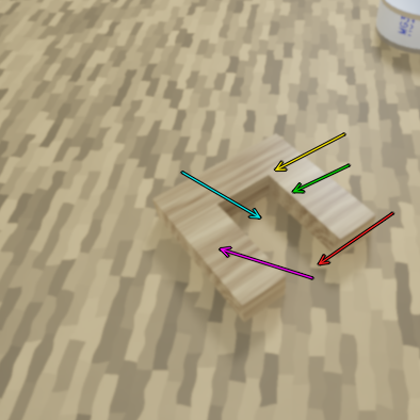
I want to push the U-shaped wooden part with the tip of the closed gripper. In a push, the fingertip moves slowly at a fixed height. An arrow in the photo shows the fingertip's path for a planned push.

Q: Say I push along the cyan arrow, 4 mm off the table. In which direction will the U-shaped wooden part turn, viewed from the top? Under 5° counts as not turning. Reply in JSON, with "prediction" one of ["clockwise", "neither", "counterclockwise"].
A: {"prediction": "neither"}
